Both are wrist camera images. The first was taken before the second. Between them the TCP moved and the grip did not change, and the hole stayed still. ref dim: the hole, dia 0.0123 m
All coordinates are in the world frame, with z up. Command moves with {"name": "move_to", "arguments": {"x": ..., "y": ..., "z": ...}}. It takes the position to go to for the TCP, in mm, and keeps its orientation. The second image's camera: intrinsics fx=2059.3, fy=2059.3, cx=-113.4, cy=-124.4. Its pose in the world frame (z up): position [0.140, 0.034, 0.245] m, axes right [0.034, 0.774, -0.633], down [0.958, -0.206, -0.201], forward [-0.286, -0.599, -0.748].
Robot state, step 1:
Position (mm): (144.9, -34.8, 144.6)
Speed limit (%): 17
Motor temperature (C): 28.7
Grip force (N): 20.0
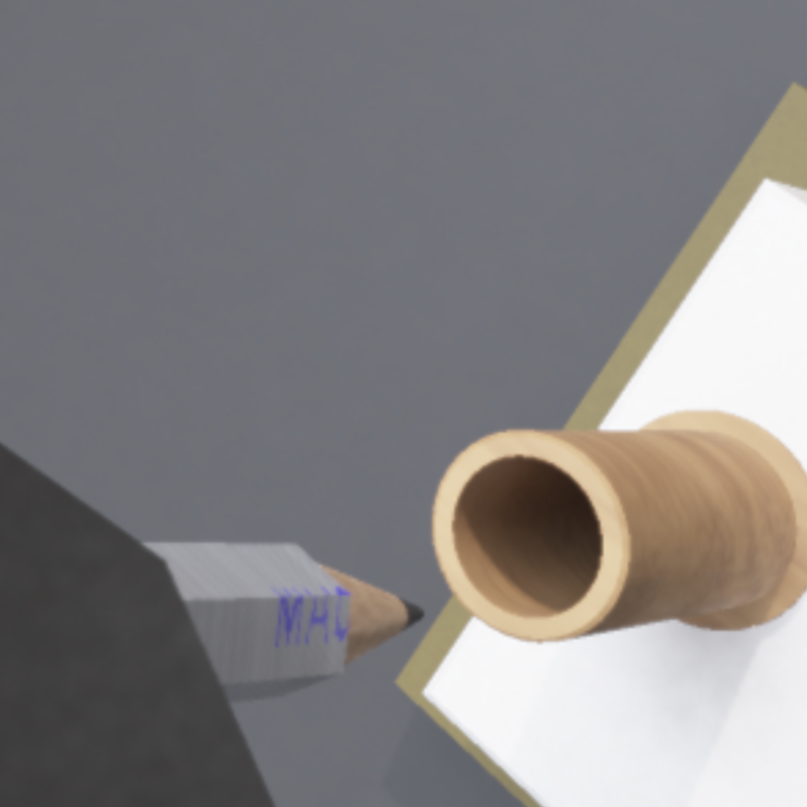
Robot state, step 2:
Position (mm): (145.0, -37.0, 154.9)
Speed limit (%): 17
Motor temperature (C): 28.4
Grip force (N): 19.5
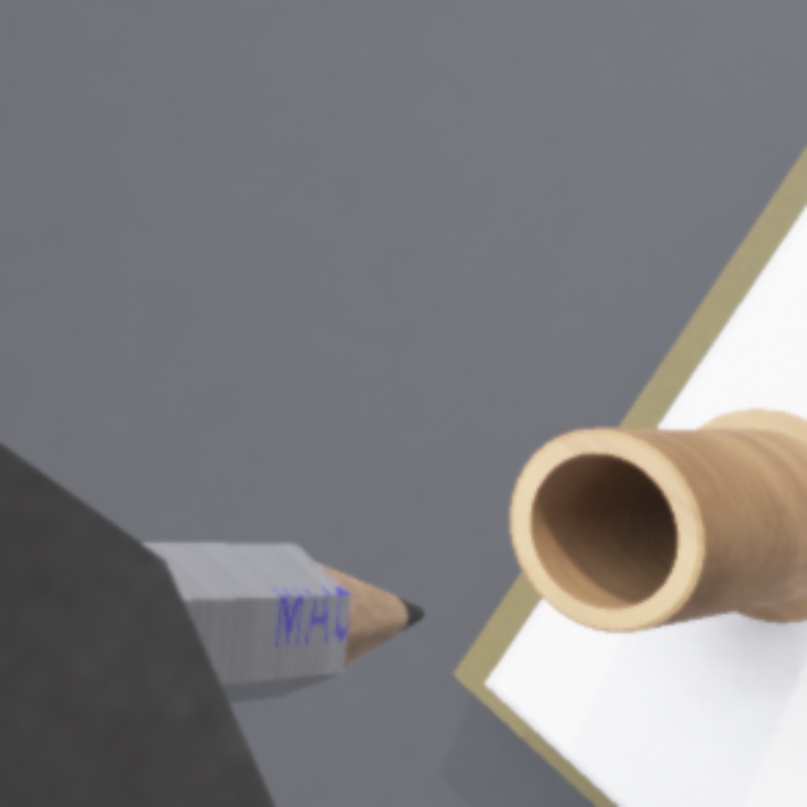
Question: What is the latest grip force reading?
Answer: 19.5 N
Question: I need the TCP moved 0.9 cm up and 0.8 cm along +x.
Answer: {"name": "move_to", "arguments": {"x": 153.0, "y": -37.0, "z": 163.9}}
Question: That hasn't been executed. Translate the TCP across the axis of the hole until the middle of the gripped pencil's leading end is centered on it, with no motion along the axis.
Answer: {"name": "move_to", "arguments": {"x": 140.0, "y": -30.9, "z": 154.9}}
